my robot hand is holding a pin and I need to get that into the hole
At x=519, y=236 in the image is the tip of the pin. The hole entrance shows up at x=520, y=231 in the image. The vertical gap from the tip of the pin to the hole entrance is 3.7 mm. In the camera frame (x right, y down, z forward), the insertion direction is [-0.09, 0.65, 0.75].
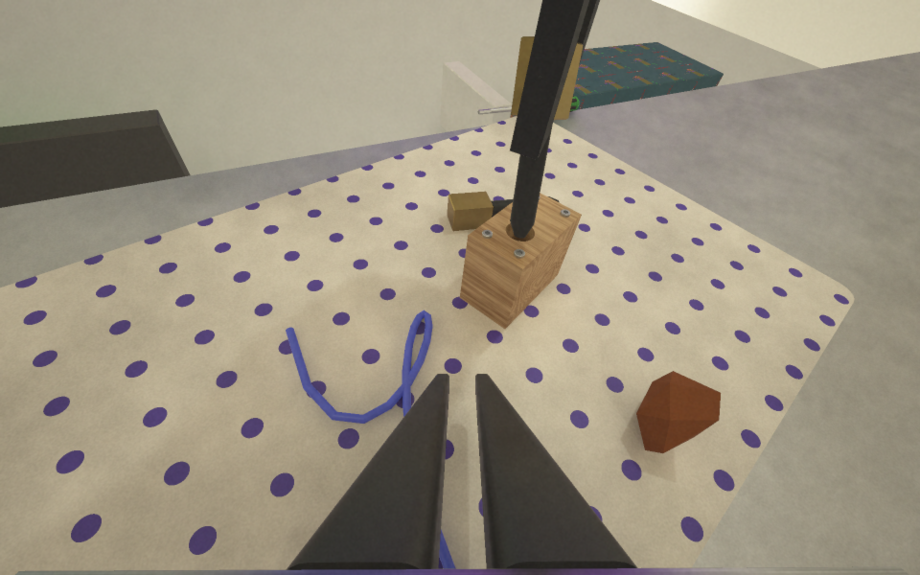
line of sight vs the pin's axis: 70°
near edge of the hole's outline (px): x=517, y=240
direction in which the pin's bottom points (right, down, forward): [-0.09, 0.87, 0.48]
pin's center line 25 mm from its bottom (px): x=530, y=170
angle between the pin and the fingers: 27°

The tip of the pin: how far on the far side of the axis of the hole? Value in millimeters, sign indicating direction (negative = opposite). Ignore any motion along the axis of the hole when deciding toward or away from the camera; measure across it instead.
-7.5

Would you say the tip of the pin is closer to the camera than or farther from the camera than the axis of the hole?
closer
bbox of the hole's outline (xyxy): [505, 222, 534, 241]

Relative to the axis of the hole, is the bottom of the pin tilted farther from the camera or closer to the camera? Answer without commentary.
closer

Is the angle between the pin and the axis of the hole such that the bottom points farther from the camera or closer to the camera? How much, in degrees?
closer, 20°
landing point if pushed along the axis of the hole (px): x=517, y=243
